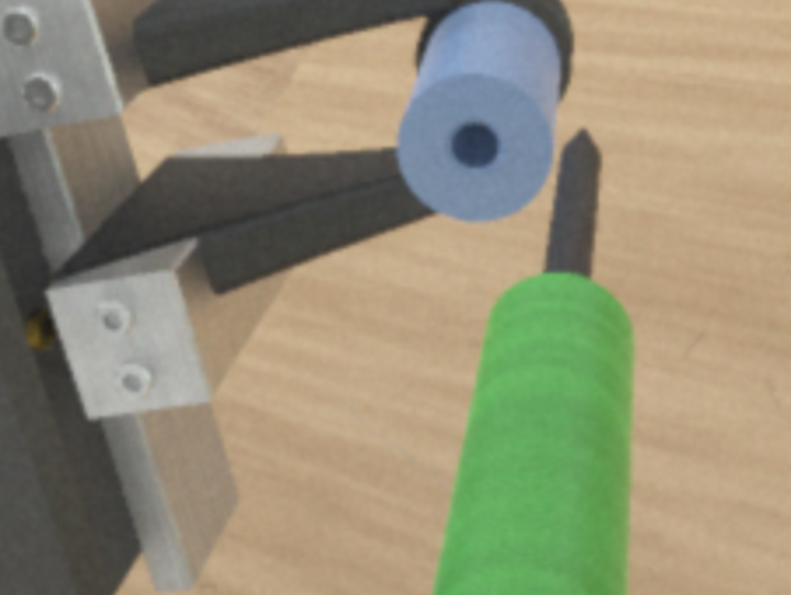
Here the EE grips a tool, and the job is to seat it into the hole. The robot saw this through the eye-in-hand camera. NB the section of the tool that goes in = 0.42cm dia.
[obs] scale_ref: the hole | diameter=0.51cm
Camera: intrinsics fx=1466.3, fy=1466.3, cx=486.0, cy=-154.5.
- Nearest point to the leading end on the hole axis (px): (474, 149)

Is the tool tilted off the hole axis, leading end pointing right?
Yes

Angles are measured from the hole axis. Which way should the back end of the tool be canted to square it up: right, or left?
It should be canted right.
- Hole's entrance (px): (474, 148)

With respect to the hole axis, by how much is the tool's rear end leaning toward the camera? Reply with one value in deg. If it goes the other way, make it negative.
-4

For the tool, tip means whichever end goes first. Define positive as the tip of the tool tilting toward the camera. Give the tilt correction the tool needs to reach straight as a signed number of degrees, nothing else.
-4
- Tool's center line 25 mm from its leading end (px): (569, 254)
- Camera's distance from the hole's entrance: 15.8 cm

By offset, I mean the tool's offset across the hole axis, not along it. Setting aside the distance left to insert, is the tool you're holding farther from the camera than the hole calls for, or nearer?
Nearer

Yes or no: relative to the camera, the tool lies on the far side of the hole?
No
